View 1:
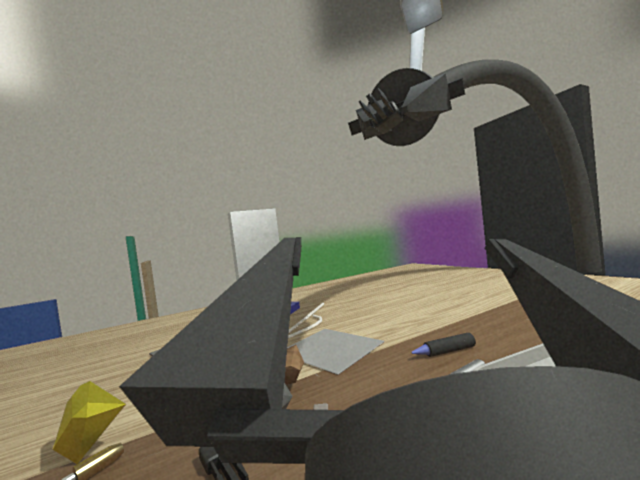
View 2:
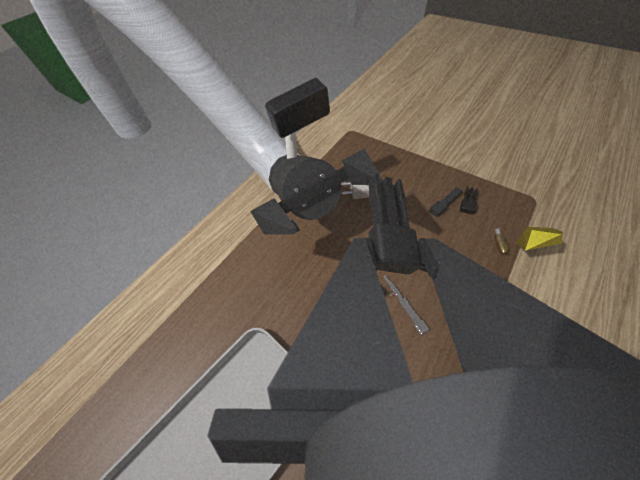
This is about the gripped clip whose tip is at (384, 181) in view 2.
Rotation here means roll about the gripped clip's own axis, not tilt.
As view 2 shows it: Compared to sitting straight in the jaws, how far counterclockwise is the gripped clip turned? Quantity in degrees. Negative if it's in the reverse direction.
-17.9

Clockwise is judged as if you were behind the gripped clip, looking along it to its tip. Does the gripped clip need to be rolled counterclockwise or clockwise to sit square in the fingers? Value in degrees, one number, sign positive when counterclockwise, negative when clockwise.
17.9
